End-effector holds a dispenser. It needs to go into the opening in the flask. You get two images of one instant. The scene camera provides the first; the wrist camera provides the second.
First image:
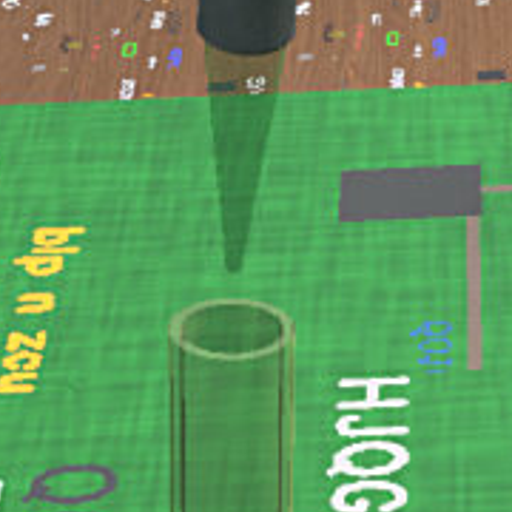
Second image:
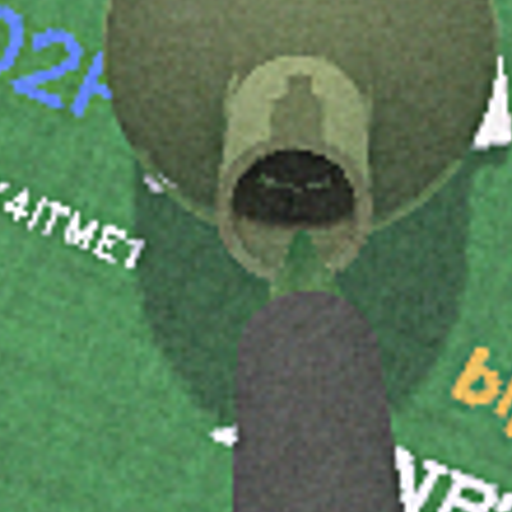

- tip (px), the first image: (233, 268)
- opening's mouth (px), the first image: (231, 328)
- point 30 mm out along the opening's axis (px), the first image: (232, 79)
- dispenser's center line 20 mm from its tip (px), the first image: (242, 102)
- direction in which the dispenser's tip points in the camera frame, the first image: [-0.12, 0.88, 0.47]
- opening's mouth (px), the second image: (293, 209)
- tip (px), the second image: (300, 240)
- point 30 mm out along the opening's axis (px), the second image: (287, 338)
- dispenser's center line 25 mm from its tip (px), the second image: (307, 343)
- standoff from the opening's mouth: 0.008 m
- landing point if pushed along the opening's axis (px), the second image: (301, 211)
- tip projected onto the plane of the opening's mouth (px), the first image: (233, 331)
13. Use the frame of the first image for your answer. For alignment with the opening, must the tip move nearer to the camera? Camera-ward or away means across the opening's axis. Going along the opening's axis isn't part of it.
no
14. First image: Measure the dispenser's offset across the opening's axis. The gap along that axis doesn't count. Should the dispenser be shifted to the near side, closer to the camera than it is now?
No
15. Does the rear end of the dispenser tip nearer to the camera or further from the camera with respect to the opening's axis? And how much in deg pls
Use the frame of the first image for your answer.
1° nearer
